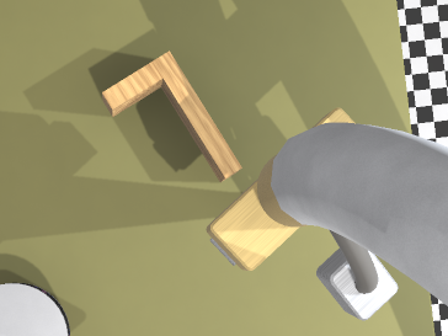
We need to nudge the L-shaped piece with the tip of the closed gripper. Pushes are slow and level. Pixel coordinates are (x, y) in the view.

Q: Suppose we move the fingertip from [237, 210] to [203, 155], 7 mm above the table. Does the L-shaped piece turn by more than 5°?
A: No.
